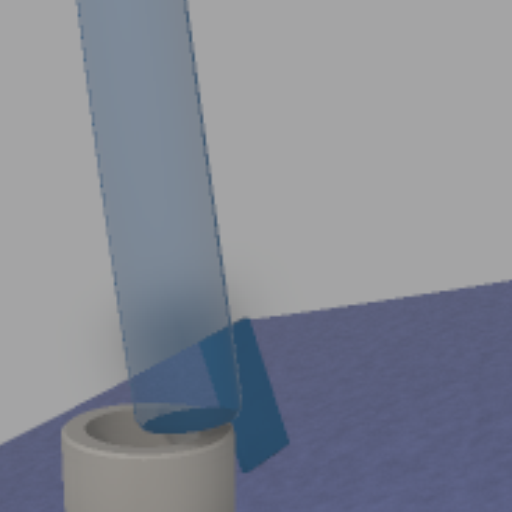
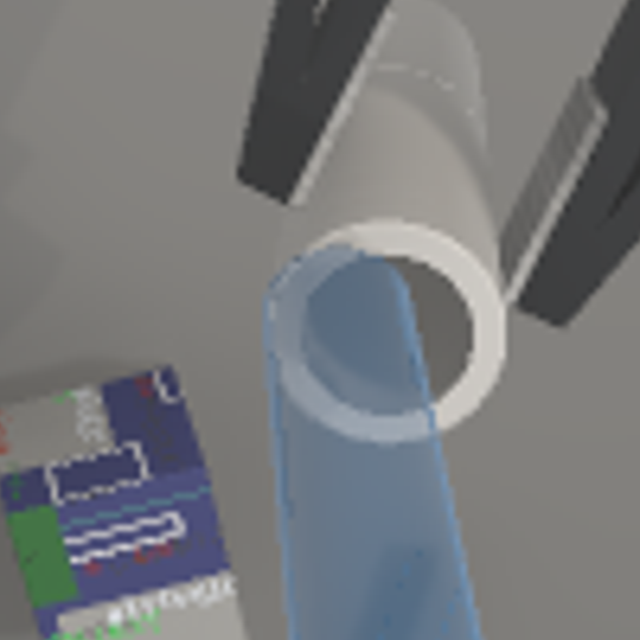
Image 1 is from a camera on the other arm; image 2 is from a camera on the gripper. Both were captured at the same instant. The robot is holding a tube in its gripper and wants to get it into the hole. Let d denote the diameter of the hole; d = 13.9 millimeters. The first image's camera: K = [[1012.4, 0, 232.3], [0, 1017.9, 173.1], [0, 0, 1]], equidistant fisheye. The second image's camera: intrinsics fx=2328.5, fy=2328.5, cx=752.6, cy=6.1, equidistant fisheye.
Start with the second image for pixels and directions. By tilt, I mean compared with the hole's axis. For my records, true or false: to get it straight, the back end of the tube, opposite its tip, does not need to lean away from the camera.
True

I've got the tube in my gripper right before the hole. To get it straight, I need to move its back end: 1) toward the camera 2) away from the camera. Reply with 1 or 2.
1

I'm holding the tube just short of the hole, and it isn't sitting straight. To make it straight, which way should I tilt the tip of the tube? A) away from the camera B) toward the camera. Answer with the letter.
A

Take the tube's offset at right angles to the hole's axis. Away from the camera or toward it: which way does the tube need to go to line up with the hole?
away

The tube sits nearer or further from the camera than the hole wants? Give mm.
Nearer, 2.5 mm.

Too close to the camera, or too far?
Too close.

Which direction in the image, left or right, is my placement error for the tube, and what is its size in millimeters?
Left, 4.1 mm

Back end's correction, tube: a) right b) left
b

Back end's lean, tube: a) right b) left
a
